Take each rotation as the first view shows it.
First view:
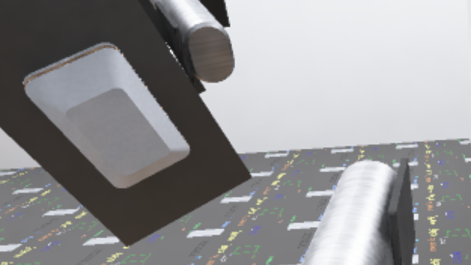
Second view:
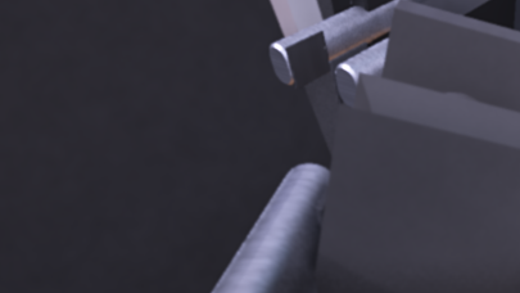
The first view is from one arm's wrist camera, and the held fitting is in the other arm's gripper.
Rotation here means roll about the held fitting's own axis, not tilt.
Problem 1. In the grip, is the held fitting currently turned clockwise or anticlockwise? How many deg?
16° anticlockwise
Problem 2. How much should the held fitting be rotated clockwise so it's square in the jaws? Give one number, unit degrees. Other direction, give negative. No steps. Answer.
16
